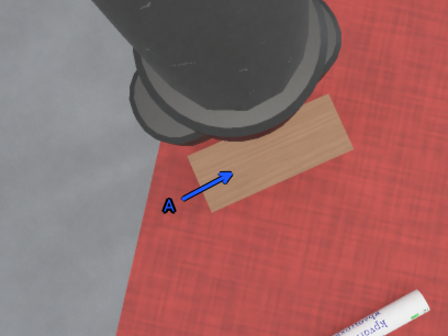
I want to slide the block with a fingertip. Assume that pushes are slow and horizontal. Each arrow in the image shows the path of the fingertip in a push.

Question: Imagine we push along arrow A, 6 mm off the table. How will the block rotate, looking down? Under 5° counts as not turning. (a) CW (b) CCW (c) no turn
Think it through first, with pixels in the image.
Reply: The push goes from (183, 198) to (230, 174).
In the image, it goes mostly right.
The center of mass is at (269, 153).
The push's line passes through the center of mass.
Pushing right, through the center of mass, slides it with almost no turn.
Answer: c
